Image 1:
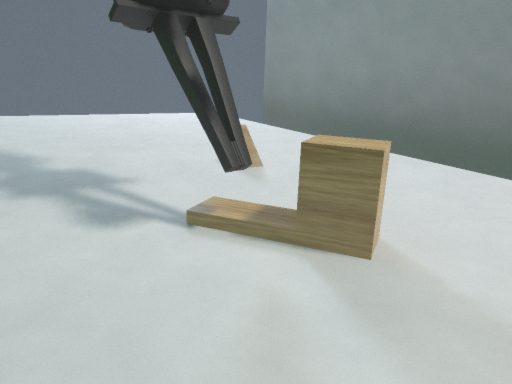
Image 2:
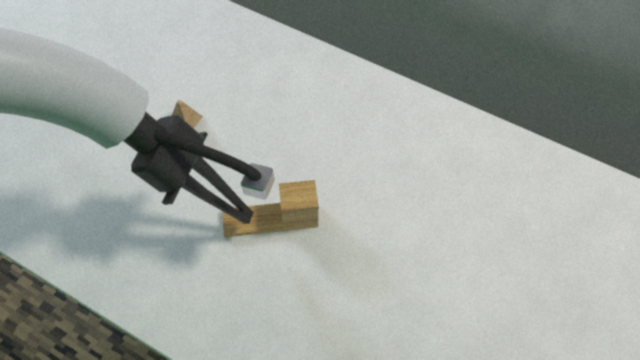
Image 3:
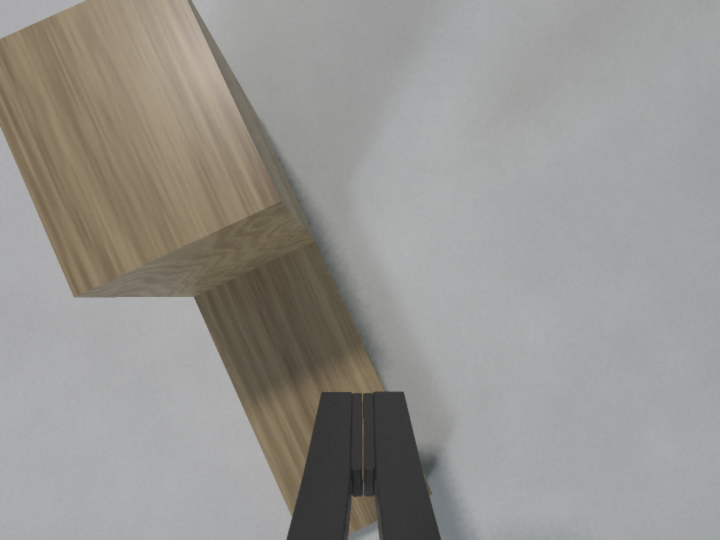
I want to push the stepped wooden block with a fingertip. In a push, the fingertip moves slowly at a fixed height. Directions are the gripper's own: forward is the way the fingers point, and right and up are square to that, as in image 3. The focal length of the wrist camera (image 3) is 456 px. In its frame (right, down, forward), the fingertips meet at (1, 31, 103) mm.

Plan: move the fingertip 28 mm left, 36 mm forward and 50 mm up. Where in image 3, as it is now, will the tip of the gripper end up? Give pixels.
(240, 142)

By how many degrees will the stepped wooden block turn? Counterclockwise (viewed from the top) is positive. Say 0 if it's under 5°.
16
